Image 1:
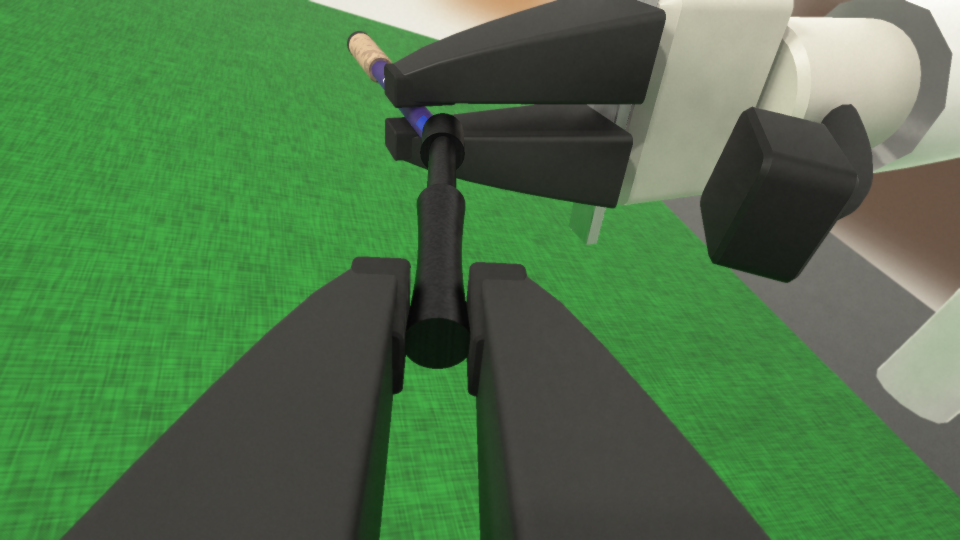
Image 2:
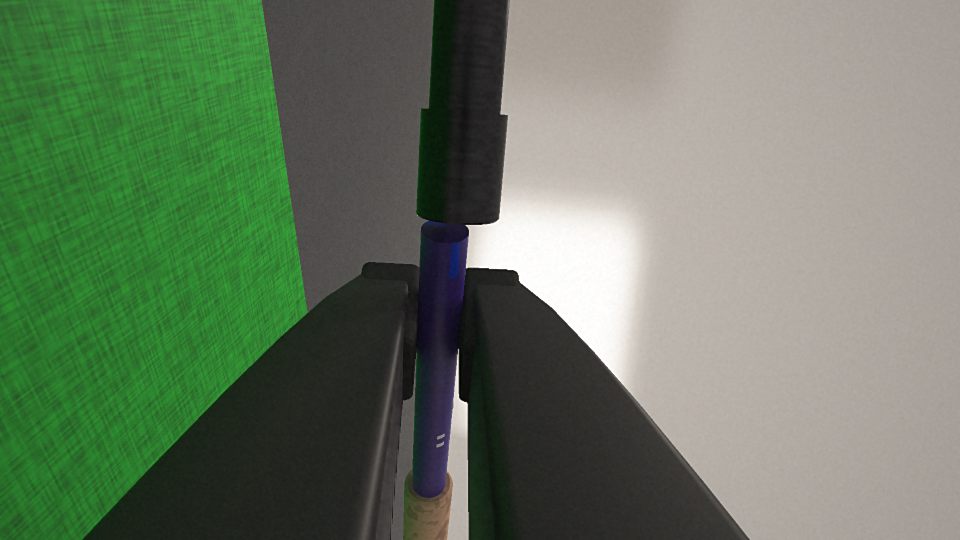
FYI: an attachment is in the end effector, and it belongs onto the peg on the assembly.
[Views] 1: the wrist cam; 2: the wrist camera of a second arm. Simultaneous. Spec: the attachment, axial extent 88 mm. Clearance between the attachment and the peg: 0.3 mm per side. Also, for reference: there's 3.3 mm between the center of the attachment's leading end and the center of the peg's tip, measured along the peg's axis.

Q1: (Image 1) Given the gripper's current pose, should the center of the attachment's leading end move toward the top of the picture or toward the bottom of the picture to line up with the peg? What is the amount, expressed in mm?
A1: down, 1.5 mm
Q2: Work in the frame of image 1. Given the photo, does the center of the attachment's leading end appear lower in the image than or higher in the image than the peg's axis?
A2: higher
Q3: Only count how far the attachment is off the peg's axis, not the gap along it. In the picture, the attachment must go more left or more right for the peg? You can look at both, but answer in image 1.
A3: More left
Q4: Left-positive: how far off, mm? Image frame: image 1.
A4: -1.9 mm
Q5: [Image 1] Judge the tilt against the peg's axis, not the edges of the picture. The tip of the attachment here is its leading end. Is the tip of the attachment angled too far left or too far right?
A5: Too far right
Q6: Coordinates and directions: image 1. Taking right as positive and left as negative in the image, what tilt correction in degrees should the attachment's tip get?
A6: -20°
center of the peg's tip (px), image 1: (433, 134)
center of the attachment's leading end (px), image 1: (443, 132)
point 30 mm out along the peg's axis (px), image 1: (470, 179)
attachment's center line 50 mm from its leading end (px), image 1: (440, 221)
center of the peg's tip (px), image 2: (445, 230)
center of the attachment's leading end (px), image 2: (457, 217)
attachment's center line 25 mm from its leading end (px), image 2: (470, 29)
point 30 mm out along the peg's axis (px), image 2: (459, 12)
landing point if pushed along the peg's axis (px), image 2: (456, 236)
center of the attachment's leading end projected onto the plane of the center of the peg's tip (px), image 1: (439, 128)
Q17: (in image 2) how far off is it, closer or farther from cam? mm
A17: closer, 1.7 mm
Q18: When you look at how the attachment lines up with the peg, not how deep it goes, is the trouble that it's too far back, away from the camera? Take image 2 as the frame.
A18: No
